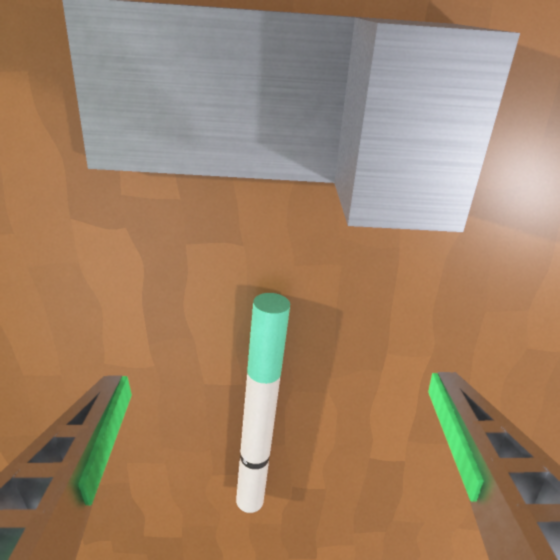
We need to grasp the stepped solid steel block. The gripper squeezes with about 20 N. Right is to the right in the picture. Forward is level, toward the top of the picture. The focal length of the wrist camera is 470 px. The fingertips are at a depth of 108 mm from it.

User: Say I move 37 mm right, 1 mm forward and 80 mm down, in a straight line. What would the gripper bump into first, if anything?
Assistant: Nothing
